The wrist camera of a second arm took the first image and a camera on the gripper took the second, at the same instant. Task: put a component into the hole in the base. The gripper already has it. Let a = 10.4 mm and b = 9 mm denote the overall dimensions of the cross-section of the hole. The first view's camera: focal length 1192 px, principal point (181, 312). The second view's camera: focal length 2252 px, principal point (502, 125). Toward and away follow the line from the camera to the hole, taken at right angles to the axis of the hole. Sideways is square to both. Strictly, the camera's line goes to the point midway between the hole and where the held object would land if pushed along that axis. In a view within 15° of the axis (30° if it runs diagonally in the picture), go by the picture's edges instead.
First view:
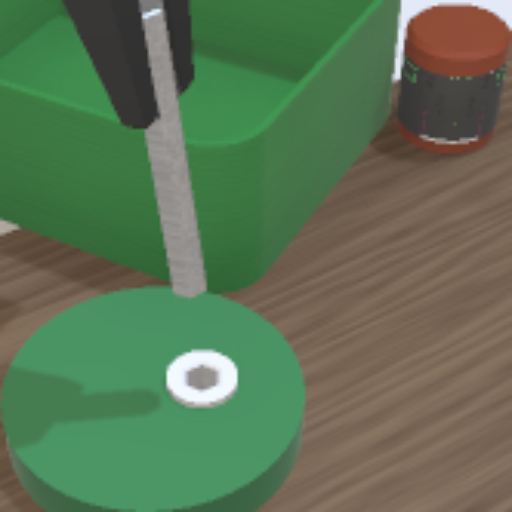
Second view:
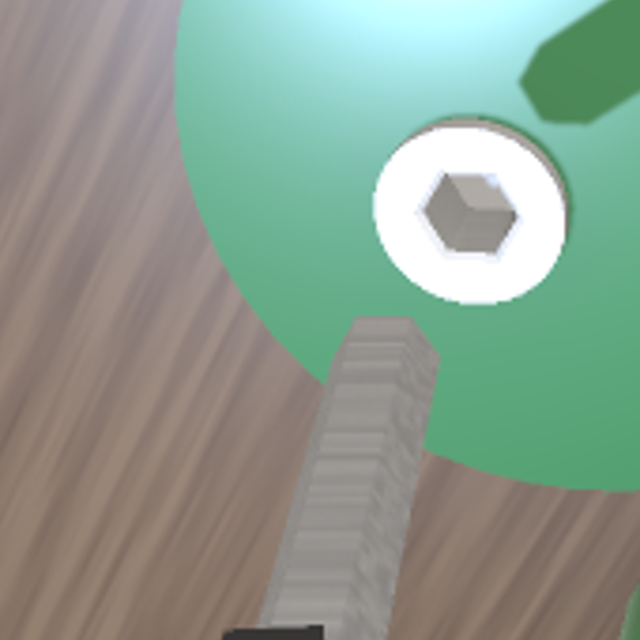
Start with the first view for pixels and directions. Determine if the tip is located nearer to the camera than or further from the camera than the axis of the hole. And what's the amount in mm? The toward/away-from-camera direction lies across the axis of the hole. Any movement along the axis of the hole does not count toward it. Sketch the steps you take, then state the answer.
The first view: tip at (190, 288), hole at (202, 376)
The second view: tip at (387, 354), hole at (468, 217)
Let g be the gap along the axis, d the offset away from the first view's camera, and s the offset to the right in the first view
s ≈ -2.3 mm
In the first view it looks 23.1 mm out along the axis: 0.68 g + 0.73 d = 23.1
In the second view it looks -1.2 mm across the axis (right is positive): 0.84 d - 0.54 s = -1.2
Solving: g = 37.1 mm, d = -2.9 mm
Answer: 2.9 mm nearer
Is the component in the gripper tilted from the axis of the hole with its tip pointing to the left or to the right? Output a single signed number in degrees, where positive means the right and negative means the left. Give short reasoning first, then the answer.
Tip at (190, 288)
50 mm back along its center line: (162, 123)
If it were straight, that would be at (184, 130)
The difference has a component of 21.2 px to the left
At about 4.29 px/mm, that's 21.2 / 4.29 = 4.9 mm
Its rear end leans asin(4.9 / 50) = 6° that way, so its tip points to the right
Answer: 6
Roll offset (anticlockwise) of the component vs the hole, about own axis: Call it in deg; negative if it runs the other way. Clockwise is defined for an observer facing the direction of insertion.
1
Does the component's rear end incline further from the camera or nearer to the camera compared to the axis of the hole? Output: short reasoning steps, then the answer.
Tip at (190, 288)
50 mm back along its center line: (162, 123)
If it were straight, that would be at (184, 130)
The difference has a component of 9.0 px further from the camera
At about 2.47 px/mm, that's 9.0 / 2.47 = 3.6 mm
Its rear end leans asin(3.6 / 50) = 4° that way, so its tip points nearer to the camera
Answer: Further
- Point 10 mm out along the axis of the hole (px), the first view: (201, 351)
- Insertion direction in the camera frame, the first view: [0.03, 0.72, 0.69]
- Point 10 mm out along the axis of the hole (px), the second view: (448, 258)
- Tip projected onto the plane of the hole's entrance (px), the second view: (471, 185)
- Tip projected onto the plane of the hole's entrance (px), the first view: (194, 383)
